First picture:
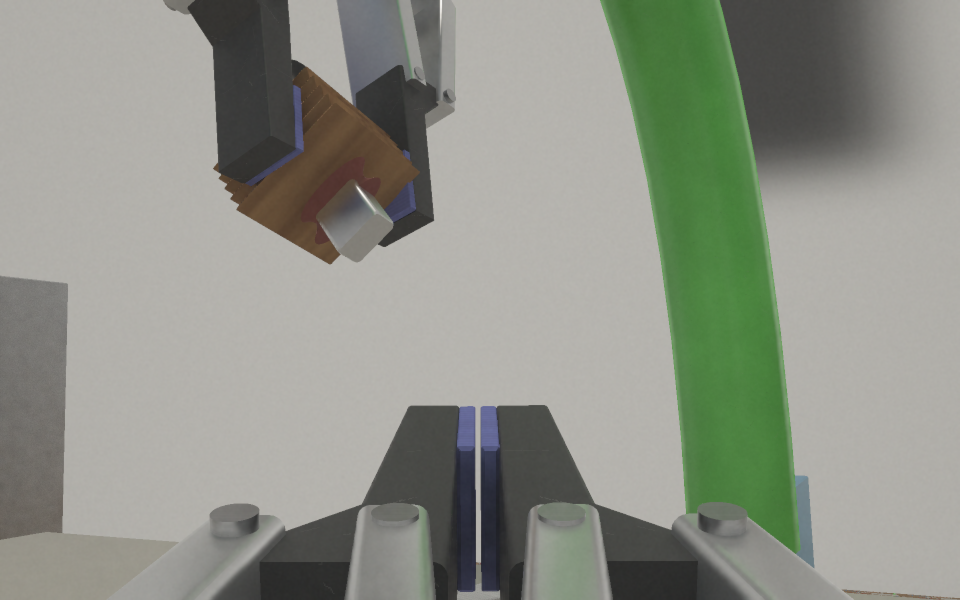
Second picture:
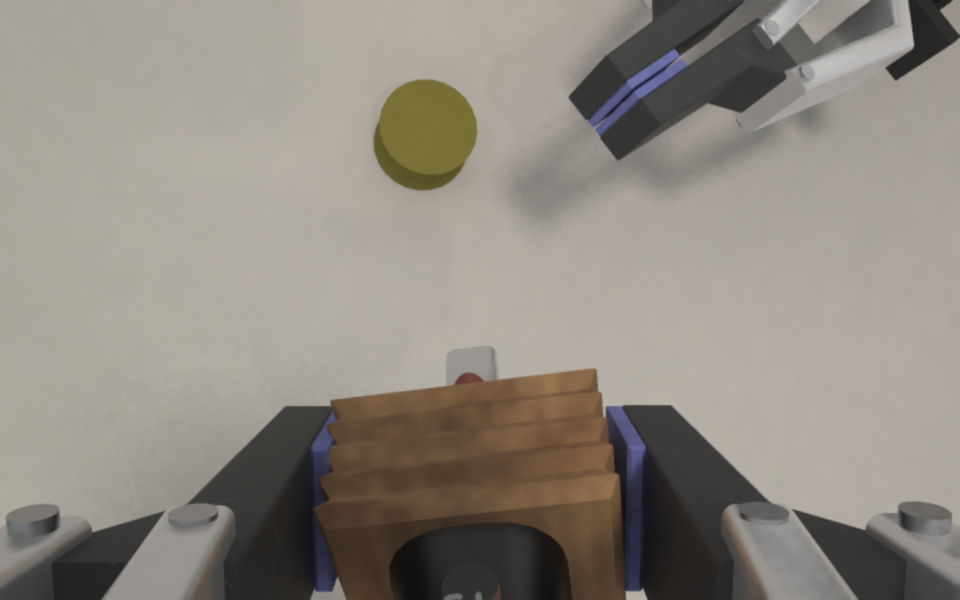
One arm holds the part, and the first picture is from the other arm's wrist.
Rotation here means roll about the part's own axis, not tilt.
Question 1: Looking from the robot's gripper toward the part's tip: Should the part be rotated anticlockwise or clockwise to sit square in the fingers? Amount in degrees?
clockwise, 8°
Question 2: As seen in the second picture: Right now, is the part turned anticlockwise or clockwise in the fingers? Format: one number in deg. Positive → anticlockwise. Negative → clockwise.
8
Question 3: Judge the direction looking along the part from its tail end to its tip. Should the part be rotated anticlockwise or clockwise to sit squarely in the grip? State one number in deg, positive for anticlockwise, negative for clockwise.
-8
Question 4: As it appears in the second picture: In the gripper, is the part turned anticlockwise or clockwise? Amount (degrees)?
anticlockwise, 8°
